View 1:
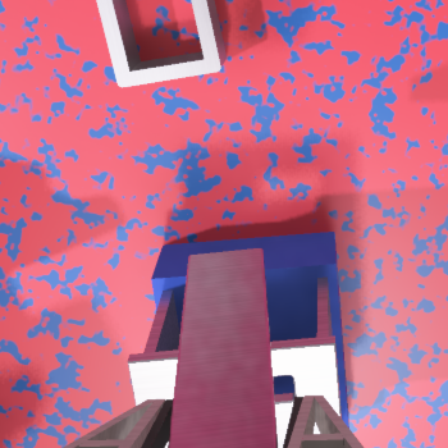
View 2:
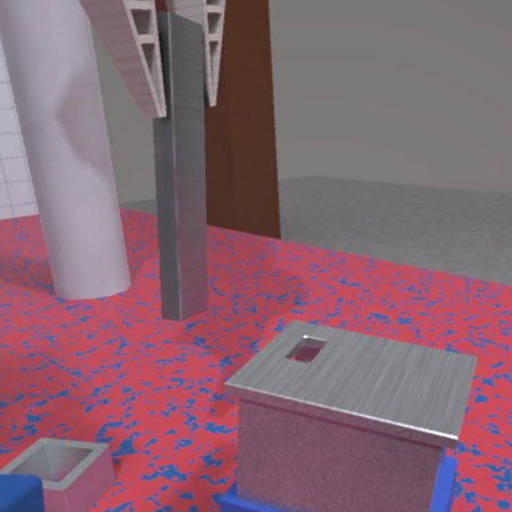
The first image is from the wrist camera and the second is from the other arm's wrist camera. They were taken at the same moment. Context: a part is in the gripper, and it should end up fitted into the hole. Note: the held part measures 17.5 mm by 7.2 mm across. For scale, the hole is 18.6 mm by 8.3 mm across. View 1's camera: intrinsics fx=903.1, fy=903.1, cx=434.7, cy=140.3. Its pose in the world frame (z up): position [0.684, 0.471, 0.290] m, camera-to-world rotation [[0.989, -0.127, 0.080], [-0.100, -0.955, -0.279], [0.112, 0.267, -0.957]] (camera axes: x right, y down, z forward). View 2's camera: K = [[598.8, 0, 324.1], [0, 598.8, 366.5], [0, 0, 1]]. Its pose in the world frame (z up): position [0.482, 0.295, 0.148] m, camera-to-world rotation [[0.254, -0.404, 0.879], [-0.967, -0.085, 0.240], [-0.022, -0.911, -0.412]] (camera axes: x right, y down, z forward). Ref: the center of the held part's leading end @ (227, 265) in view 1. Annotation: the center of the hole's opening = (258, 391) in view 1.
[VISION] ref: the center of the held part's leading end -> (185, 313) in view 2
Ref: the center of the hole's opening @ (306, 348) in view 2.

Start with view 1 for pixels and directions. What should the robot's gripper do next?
Swing the part's back end 4.5° left and 5.2° to the far side, pivoting on its tip. Move the part 12.1 mm right and 39.3 mm to the far side. Then push it straight in.
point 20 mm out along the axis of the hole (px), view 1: (253, 443)
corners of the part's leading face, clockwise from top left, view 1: (188, 255), (262, 247), (265, 274), (191, 282)
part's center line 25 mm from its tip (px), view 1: (226, 314)
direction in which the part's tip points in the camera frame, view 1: [-0.21, -0.30, 0.93]
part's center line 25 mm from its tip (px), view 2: (183, 235)
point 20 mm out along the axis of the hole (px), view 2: (311, 288)
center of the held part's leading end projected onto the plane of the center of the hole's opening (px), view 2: (186, 326)
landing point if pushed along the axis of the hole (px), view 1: (228, 255)
